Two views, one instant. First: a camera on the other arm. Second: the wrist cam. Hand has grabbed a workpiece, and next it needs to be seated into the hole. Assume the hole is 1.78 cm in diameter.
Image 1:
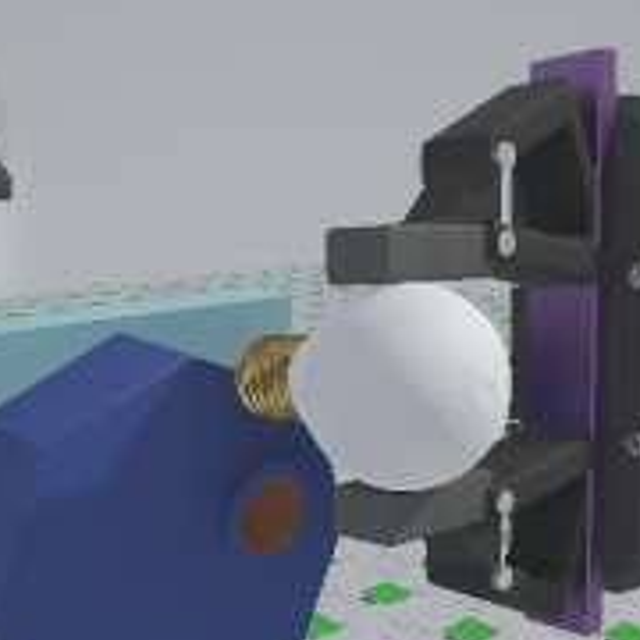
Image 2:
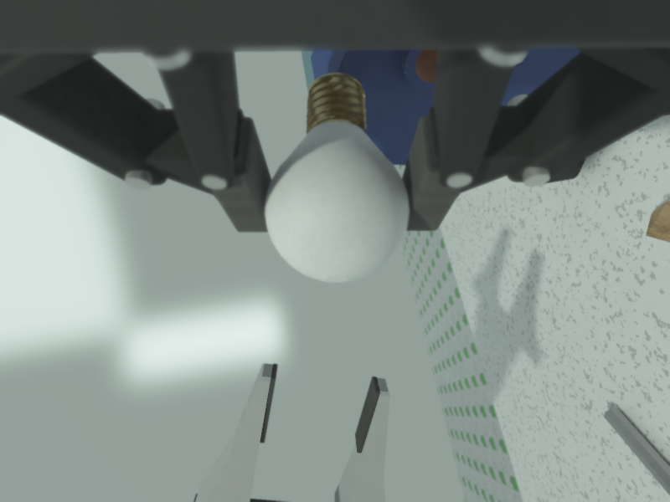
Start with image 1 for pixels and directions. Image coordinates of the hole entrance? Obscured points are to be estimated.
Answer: [272, 516]
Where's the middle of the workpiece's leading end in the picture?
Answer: [265, 375]
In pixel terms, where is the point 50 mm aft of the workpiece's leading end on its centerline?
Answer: [456, 391]
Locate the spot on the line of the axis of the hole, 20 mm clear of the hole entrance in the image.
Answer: [335, 545]
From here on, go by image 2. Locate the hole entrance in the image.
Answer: [446, 58]
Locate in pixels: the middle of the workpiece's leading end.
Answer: [336, 94]
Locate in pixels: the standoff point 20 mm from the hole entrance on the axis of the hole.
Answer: [466, 113]
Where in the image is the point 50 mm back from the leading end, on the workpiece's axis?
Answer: [337, 254]
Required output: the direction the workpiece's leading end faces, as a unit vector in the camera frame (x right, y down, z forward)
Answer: [0.00, -0.93, 0.36]
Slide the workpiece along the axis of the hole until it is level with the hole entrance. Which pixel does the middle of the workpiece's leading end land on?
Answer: [334, 88]
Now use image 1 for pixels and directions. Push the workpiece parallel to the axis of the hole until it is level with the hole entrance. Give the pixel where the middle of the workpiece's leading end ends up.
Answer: [258, 372]
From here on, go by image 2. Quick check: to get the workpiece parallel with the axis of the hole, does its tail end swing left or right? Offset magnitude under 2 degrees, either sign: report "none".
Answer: Right
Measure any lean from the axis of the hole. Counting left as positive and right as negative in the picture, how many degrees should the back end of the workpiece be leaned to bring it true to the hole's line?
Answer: -8°
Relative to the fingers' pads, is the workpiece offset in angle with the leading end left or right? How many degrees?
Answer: 0 degrees
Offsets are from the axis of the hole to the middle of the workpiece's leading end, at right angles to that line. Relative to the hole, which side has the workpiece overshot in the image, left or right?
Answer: Left
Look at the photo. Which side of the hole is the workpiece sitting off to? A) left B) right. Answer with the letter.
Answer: A
